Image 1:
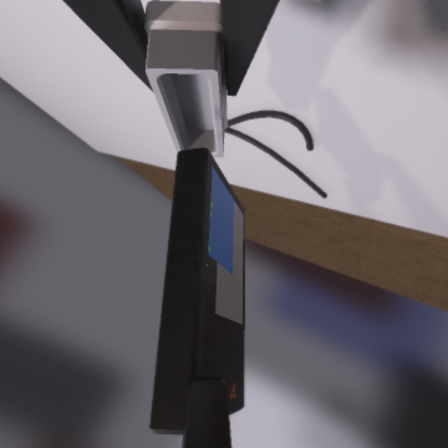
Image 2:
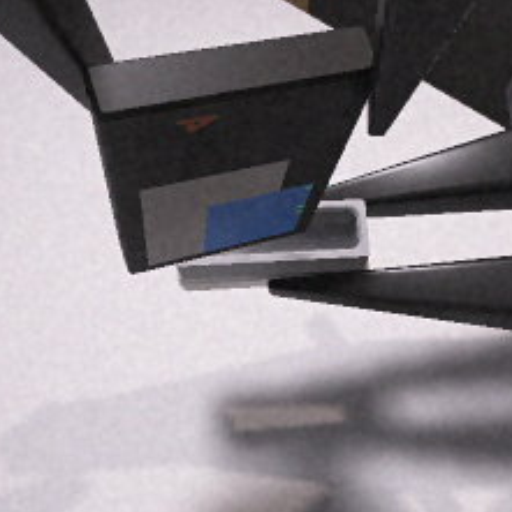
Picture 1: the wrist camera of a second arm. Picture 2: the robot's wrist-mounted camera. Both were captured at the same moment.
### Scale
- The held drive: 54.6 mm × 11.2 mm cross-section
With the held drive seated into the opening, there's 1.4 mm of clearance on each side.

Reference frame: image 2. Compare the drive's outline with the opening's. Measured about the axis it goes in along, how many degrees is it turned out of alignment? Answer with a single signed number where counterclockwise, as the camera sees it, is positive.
+15 degrees
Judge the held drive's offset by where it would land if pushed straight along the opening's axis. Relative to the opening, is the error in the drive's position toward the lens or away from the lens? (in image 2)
Toward the lens
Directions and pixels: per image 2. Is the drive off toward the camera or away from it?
toward
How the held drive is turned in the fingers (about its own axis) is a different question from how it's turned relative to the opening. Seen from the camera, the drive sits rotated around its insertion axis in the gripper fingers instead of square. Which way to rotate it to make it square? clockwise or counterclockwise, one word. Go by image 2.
clockwise
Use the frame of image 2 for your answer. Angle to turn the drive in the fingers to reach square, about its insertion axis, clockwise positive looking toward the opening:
+21°
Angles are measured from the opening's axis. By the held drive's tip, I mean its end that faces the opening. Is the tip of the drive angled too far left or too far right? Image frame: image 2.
Too far left
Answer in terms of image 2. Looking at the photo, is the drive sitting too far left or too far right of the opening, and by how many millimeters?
Too far left, 17.0 mm
